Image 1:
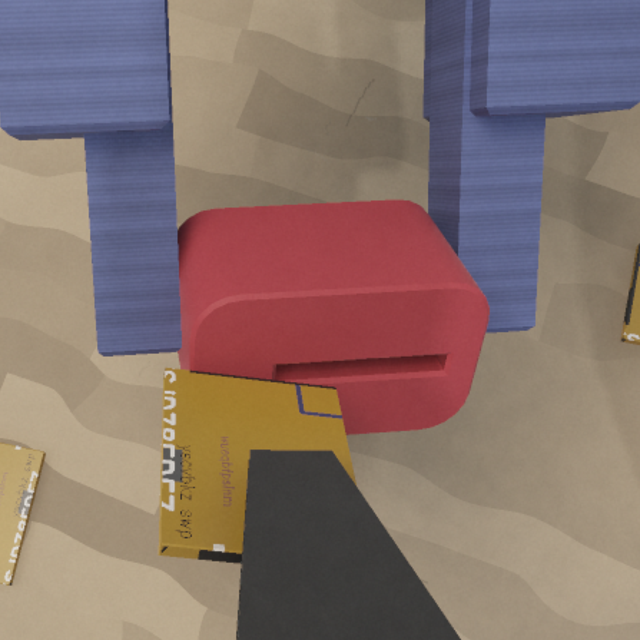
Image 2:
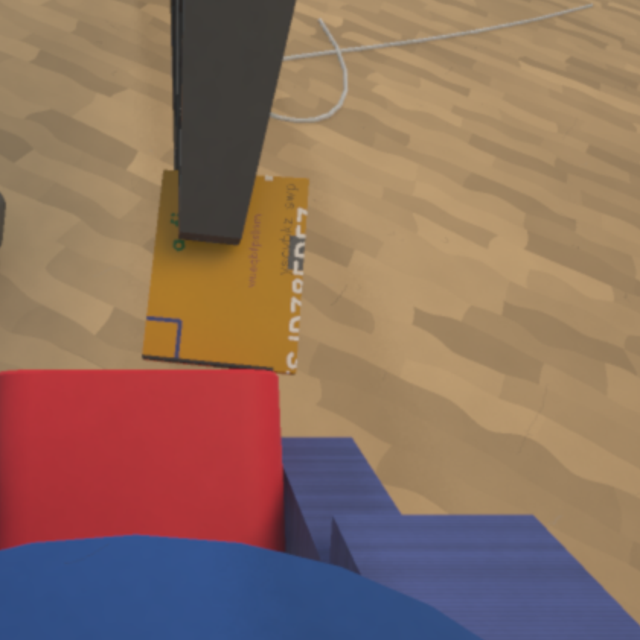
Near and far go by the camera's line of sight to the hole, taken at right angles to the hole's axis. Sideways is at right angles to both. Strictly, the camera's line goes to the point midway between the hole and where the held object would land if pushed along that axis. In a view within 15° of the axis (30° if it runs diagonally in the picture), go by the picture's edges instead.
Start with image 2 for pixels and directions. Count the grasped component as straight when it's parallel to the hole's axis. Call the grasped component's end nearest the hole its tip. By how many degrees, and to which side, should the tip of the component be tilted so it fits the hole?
7° to the right

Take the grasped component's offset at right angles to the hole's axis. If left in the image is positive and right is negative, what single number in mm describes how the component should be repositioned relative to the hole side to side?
+16.5 mm

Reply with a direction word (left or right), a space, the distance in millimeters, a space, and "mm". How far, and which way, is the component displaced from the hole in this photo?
right 16.5 mm
